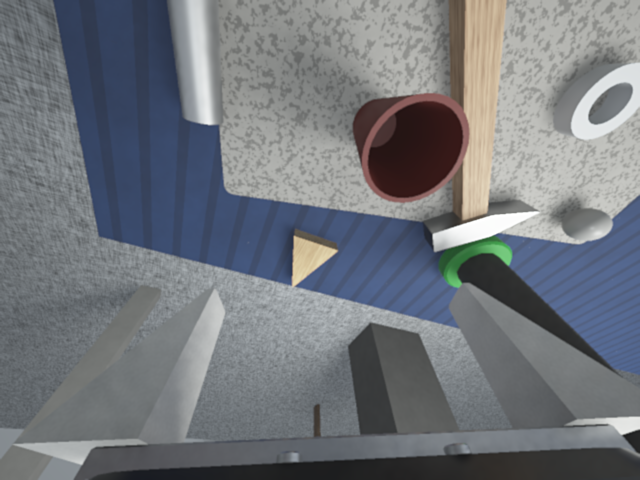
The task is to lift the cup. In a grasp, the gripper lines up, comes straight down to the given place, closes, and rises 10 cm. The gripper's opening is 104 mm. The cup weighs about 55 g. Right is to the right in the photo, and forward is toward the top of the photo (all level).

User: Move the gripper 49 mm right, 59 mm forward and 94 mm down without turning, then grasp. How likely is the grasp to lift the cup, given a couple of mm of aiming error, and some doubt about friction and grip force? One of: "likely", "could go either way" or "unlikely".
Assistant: likely

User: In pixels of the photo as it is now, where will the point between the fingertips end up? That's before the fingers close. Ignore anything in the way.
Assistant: (405, 115)

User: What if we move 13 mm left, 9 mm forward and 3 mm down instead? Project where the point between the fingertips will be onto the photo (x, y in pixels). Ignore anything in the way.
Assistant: (310, 278)

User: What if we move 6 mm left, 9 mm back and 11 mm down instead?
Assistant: (324, 292)
